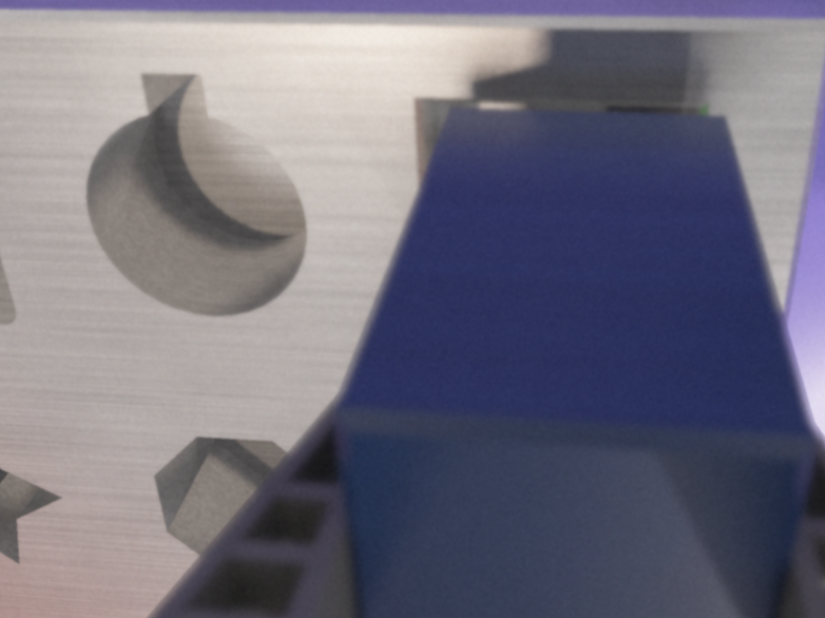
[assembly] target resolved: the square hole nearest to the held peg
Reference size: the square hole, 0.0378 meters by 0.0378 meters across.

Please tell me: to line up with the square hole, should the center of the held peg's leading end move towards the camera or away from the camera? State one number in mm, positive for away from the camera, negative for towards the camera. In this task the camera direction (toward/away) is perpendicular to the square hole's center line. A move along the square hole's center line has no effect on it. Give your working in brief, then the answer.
Tip at x=579, y=230, square hole at x=555, y=232
Gap along the axis ≈ 7.8 mm
Pushed straight in, it lands at x=581, y=206
Its miss has a component of 27.9 px towards the camera
Scale that way ≈ 6.29 px/mm
Offset = 27.9 / 6.29 = 4.4 mm
So: 4.4
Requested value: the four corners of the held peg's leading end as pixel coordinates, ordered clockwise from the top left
x=460, y=113, x=714, y=121, x=688, y=336, x=464, y=324
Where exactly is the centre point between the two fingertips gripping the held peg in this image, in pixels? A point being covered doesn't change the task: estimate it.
x=571, y=391
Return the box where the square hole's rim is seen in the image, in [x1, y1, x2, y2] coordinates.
[421, 104, 701, 347]
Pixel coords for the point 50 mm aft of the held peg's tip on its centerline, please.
x=567, y=466
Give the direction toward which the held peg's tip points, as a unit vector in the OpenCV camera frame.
[0.12, -0.51, 0.85]
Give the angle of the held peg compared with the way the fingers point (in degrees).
0 degrees
